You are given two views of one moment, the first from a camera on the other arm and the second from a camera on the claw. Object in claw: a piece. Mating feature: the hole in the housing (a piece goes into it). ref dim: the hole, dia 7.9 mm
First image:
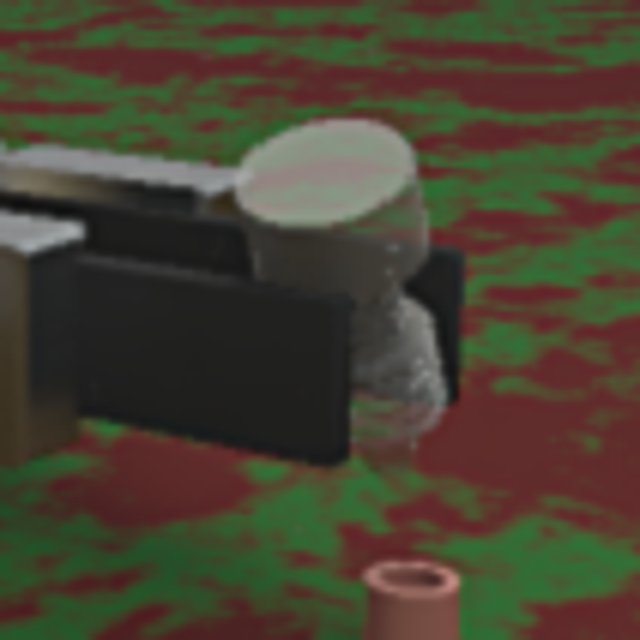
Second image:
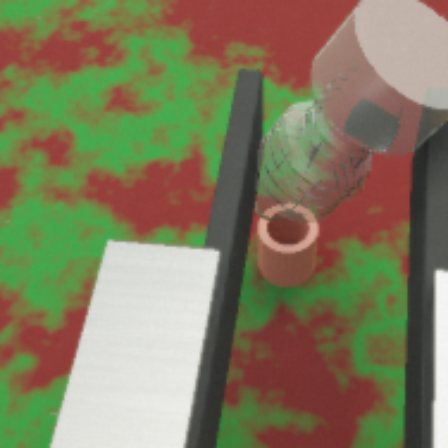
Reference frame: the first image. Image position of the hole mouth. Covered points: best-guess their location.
(412, 578)
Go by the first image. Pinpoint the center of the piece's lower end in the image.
(389, 465)
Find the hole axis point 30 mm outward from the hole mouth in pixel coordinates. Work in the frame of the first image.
(421, 339)
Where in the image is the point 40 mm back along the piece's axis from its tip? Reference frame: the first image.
(331, 208)
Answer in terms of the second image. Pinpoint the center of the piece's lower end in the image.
(265, 209)
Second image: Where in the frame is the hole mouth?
(288, 227)
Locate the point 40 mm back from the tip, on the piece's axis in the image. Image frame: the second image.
(395, 71)
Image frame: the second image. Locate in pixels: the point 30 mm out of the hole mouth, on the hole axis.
(290, 121)
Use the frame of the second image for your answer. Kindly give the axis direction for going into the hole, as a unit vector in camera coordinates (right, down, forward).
[-0.05, 0.61, 0.79]
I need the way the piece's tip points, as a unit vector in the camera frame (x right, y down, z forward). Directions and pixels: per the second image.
[-0.50, 0.51, 0.70]
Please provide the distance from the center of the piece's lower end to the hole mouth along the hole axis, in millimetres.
12.4 mm
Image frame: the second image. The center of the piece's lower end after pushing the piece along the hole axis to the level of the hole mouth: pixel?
(266, 248)
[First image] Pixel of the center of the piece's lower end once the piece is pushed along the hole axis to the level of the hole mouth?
(386, 560)
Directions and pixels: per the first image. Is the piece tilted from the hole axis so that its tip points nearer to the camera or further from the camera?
Further
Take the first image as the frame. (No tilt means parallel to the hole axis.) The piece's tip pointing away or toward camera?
away
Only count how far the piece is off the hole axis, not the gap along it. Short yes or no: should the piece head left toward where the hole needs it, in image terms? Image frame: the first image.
No
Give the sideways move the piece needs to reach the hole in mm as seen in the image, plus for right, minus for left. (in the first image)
+3.1 mm
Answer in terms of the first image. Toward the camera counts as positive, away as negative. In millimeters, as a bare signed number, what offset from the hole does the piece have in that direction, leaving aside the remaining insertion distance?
-5.3
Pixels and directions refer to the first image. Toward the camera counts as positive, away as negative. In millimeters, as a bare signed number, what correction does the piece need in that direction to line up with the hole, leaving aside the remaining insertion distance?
5.3
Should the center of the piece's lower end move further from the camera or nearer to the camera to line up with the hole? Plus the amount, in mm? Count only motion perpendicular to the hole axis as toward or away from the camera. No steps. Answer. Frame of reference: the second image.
Further, 4.7 mm
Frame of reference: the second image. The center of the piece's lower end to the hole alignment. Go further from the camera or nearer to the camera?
Further
